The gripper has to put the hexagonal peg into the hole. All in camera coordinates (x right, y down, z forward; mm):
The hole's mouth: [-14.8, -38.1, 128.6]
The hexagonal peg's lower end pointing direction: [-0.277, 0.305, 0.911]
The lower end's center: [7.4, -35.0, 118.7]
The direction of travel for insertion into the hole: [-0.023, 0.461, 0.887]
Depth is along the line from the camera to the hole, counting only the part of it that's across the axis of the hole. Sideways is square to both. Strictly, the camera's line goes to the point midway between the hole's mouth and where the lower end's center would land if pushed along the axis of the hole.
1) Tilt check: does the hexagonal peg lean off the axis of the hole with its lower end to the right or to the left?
left
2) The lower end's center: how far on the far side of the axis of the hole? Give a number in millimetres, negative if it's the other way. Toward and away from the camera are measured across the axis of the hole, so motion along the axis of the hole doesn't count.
-7.6
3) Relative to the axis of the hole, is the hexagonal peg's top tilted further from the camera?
no
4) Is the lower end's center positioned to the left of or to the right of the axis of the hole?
right
